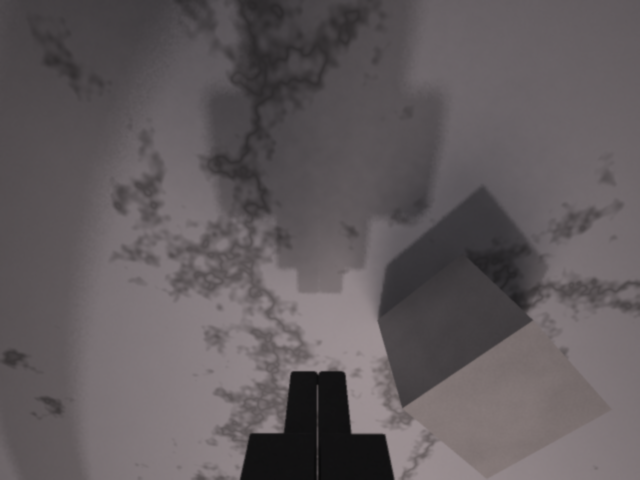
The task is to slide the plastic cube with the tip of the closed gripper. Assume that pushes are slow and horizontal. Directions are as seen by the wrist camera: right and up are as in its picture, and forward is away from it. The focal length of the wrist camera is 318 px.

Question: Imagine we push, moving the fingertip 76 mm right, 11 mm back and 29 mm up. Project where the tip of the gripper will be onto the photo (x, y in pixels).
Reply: (492, 328)

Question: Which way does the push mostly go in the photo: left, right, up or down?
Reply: right

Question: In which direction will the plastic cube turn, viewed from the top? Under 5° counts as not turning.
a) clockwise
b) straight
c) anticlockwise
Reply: a

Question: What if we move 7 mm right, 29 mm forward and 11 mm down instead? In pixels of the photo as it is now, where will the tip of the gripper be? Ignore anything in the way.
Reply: (330, 380)

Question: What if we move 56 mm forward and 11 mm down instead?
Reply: (318, 362)
